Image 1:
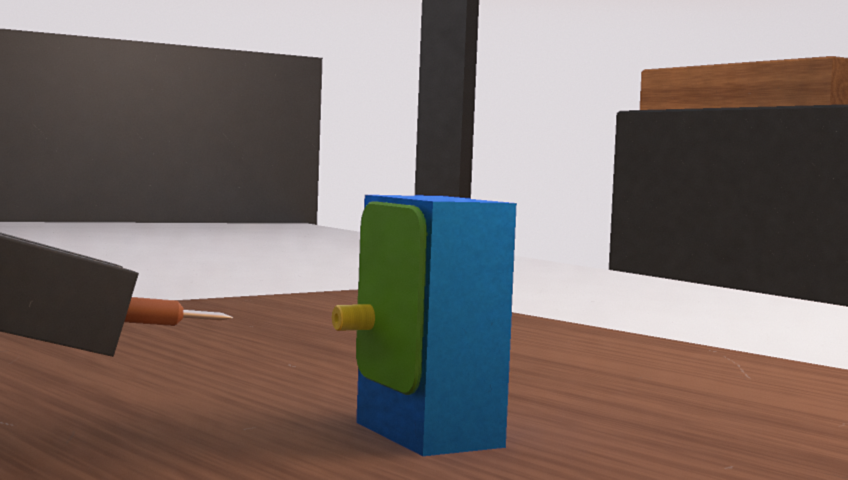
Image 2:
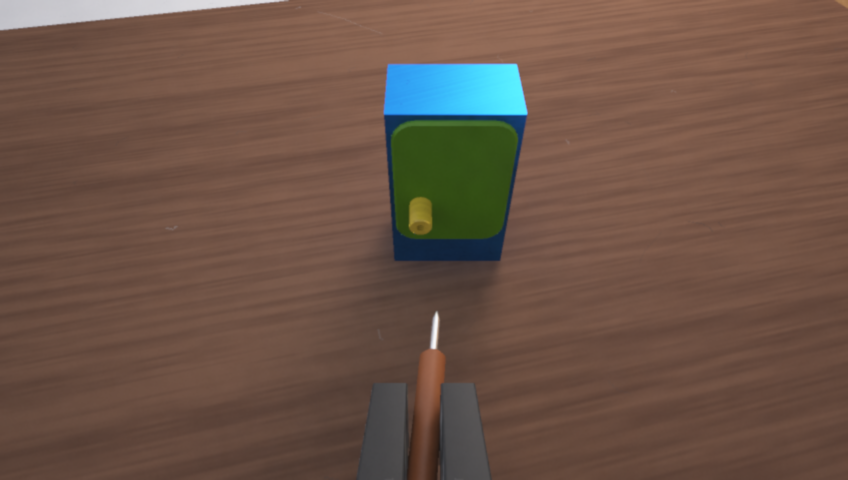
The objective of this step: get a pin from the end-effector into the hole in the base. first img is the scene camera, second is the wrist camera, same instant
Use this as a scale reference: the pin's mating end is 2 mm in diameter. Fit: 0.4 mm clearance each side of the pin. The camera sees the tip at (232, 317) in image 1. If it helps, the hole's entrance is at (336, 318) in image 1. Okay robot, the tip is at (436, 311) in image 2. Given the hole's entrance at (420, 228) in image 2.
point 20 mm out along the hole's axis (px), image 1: (270, 320)
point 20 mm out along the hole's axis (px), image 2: (420, 278)
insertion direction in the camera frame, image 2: [0.00, -0.76, 0.65]
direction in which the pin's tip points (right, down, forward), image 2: [0.09, -0.69, 0.71]
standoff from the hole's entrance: 32.7 mm
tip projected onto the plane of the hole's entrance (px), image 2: (435, 224)
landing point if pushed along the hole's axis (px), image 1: (343, 313)
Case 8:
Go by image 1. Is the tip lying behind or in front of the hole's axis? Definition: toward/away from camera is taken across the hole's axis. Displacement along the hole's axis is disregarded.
in front
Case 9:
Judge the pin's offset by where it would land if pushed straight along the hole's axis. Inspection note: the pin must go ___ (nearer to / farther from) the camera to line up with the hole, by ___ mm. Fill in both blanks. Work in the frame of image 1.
Farther from, 4.9 mm
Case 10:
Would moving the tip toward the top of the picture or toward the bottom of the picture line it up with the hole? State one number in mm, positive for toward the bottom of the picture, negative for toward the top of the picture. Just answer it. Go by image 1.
1.2
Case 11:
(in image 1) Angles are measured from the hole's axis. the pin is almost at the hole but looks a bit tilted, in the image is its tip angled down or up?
its tip is angled down.
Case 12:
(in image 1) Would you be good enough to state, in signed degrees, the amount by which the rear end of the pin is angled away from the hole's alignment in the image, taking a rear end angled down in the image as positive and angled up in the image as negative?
-6°
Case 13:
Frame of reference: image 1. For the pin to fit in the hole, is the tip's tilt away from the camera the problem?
No
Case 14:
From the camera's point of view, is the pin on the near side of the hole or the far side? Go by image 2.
The near side.
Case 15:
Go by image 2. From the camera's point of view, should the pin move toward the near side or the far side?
Toward the far side.
